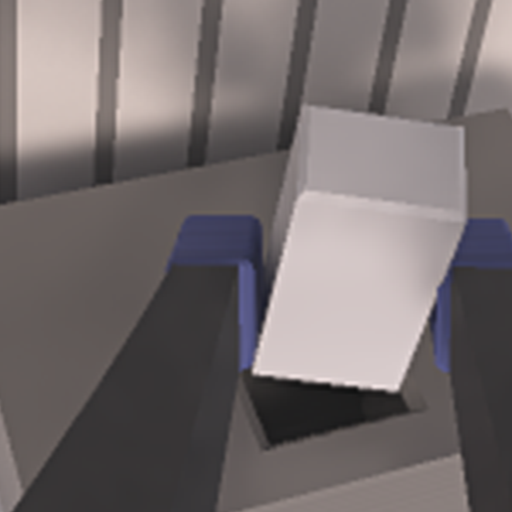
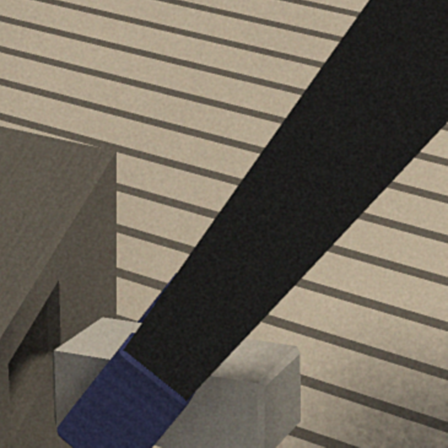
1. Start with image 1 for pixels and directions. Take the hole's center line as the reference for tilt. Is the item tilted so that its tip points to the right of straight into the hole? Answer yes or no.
no

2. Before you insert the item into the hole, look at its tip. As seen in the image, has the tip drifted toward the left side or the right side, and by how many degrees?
The left side, 7 degrees

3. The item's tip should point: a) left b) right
b

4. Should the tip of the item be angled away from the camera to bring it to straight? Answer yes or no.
no

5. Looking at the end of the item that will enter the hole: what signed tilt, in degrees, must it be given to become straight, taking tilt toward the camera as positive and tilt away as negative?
9°

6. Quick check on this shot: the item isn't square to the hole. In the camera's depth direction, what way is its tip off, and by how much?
Away from the camera, 9°

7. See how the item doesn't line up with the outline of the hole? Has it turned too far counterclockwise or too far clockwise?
clockwise
